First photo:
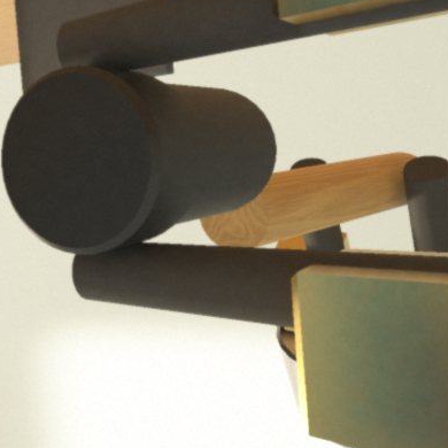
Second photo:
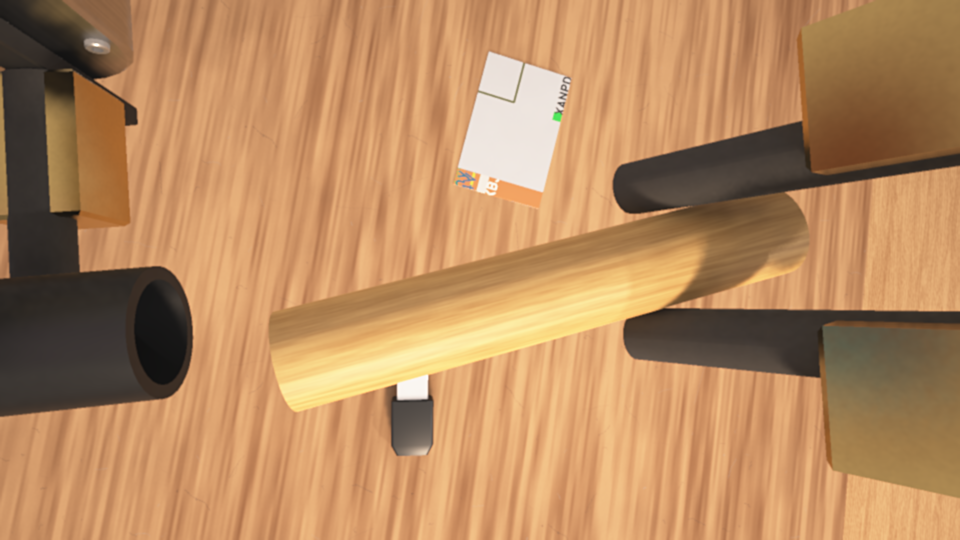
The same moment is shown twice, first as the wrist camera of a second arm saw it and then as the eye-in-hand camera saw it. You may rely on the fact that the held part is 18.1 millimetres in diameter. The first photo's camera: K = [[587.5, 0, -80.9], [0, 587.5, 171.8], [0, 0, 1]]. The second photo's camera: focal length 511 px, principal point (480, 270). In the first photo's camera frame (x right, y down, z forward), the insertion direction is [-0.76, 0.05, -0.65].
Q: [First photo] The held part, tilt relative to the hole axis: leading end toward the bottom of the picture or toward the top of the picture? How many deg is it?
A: 0 deg
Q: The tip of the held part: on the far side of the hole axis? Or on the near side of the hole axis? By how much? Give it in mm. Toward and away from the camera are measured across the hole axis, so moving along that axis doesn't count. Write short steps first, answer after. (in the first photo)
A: The first photo: leading end at (232, 215), hole at (206, 151)
The second photo: leading end at (286, 360), hole at (163, 331)
Let g be the gap along the axis, d the offset away from the first photo's camera, and s the offset downward in the first photo
s ≈ 15.7 mm
In the first photo it looks 4.8 mm out along the axis: 0.4 g - 0.91 d + 0.13 s = 4.8
In the second photo it looks 18.3 mm out along the axis: 0.9 g - 0.05 d - 0.42 s = 18.3
Solving: g = 28.2 mm, d = 9.4 mm
=> 9.4 mm to the far side
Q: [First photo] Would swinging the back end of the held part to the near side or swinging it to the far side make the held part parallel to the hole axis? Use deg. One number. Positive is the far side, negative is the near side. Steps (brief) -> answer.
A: Leading end at (232, 215)
50 mm back along its center line: (328, 194)
If it were straight, that would be at (298, 199)
The difference has a component of 30.8 px to the near side
At about 3.77 px/mm, that's 30.8 / 3.77 = 8.2 mm
Its back end leans asin(8.2 / 50) = 9° that way, so its leading end points to the far side
=> +9
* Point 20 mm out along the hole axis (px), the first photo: (243, 148)
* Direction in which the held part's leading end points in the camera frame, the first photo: [-0.85, 0.09, -0.52]
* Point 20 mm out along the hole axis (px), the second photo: (265, 321)
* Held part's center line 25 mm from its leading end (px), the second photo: (423, 324)
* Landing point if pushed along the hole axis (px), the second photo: (117, 378)
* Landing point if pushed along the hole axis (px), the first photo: (179, 228)
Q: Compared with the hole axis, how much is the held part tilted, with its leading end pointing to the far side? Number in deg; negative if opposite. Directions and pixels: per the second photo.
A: -1
